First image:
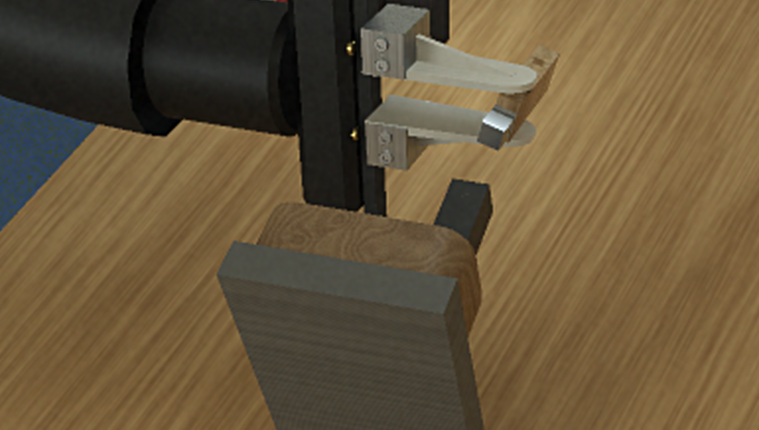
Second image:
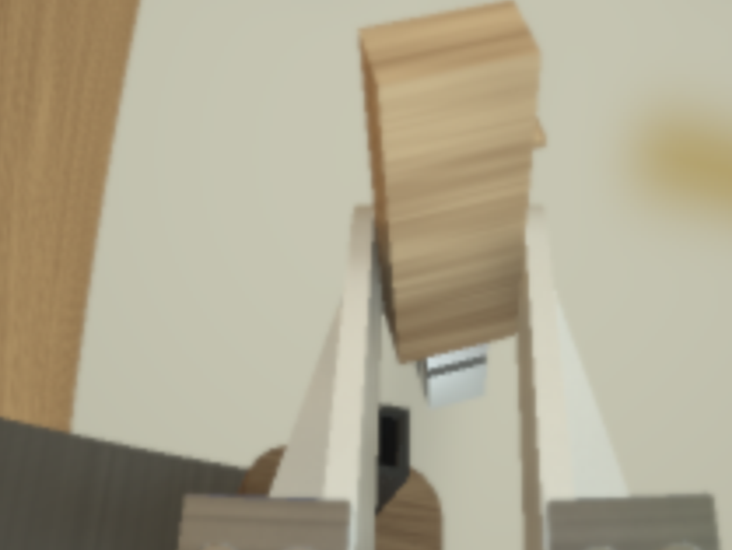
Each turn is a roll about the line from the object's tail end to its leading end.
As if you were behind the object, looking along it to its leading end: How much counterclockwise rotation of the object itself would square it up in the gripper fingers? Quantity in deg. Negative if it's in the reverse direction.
-16.2
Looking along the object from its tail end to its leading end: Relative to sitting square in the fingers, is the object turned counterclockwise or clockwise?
Counterclockwise
